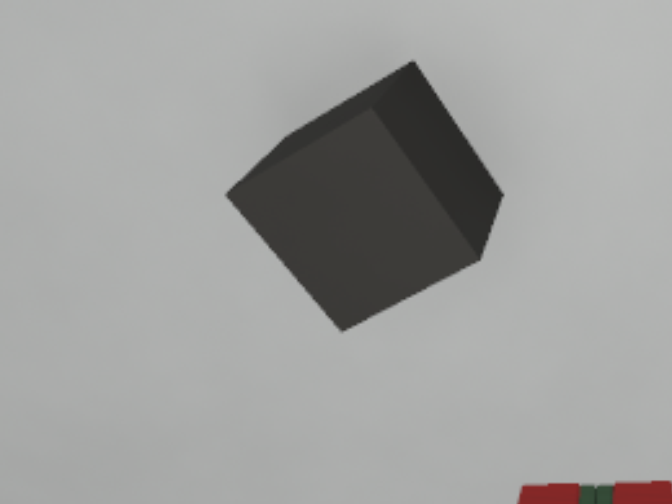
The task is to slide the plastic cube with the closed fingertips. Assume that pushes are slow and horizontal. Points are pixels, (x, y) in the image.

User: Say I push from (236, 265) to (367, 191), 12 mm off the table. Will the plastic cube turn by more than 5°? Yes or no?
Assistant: No
